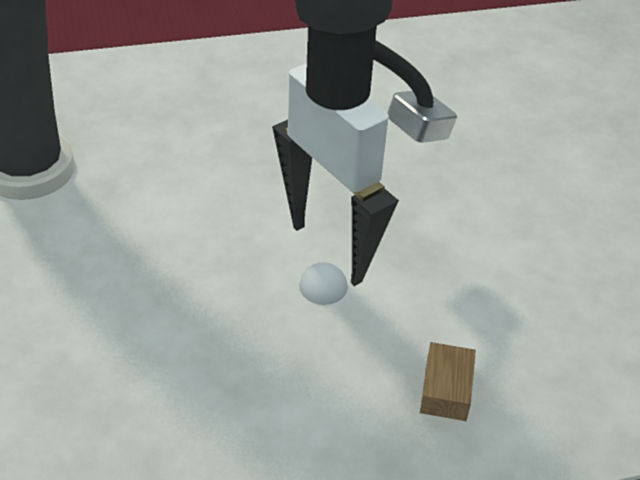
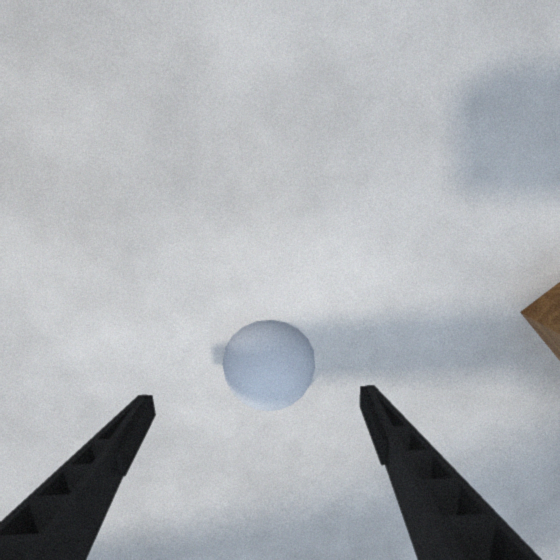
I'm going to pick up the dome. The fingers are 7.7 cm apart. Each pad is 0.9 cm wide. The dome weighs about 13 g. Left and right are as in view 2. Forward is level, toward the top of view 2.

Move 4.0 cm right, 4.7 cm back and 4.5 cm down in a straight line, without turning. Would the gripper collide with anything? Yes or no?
Yes
